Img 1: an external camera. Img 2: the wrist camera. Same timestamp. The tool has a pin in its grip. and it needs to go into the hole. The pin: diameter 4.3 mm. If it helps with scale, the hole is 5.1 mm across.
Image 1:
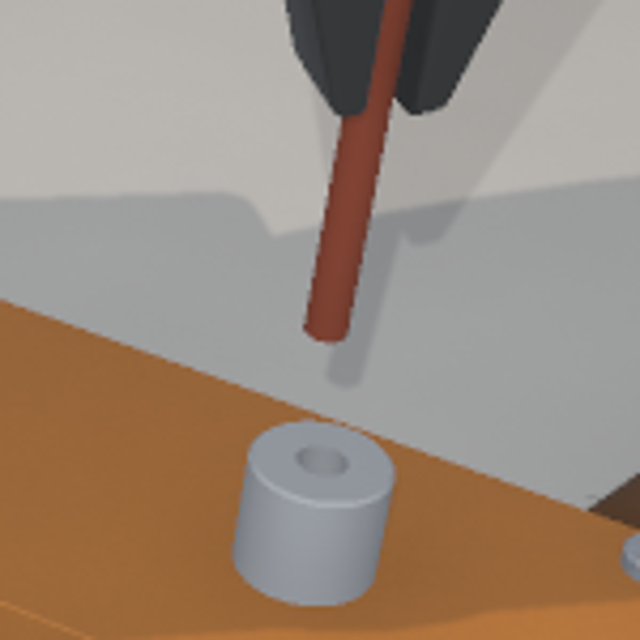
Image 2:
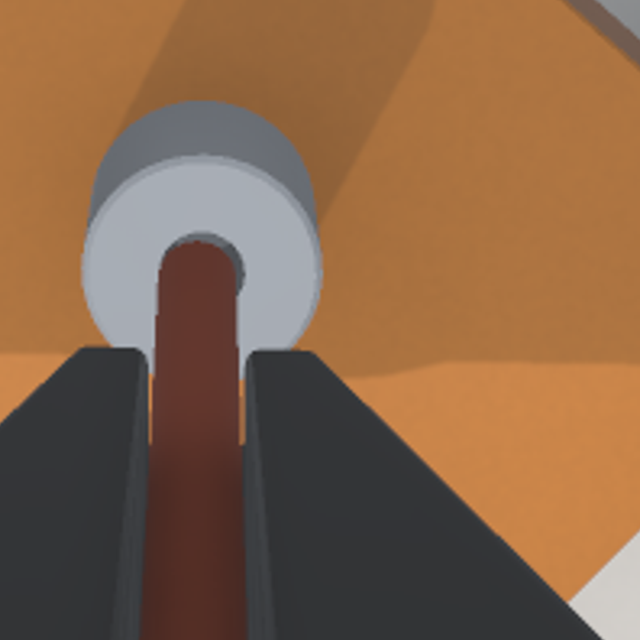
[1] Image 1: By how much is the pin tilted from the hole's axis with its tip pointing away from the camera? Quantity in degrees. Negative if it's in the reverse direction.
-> 0.9
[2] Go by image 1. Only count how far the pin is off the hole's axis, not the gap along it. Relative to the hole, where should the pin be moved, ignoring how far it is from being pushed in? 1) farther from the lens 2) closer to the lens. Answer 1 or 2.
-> 2
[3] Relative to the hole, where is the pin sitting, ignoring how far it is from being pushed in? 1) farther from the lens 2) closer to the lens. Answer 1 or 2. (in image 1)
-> 1
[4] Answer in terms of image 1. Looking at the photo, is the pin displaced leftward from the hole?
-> Yes
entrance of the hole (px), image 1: [322, 460]
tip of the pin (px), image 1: [325, 330]
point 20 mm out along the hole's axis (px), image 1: [354, 284]
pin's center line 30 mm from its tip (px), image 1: [378, 50]
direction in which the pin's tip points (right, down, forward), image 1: [-0.11, 0.81, 0.58]
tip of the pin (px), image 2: [197, 278]
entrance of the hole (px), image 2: [201, 273]
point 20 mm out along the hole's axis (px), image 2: [201, 403]
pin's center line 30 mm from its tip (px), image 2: [194, 526]
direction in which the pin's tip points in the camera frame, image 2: [0.04, -0.20, 0.98]
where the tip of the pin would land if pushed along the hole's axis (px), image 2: [197, 207]
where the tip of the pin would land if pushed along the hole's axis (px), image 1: [306, 437]
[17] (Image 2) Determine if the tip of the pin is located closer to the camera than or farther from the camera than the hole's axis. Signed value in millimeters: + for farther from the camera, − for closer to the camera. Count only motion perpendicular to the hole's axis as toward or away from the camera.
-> -4.1
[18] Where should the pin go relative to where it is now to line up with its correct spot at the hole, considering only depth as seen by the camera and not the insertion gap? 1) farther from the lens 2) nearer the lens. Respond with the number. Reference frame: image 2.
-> 1
